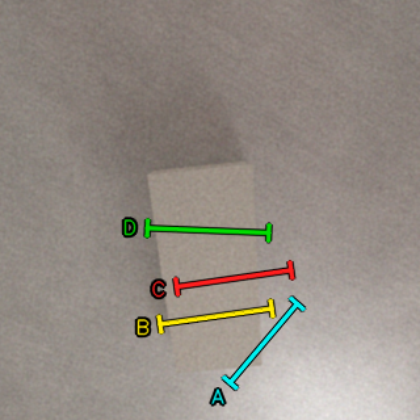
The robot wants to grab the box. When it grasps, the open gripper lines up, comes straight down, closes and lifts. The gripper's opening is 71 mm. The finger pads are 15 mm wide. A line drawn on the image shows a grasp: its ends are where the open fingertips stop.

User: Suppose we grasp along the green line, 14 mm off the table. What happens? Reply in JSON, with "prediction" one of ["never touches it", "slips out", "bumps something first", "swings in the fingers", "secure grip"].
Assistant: {"prediction": "secure grip"}
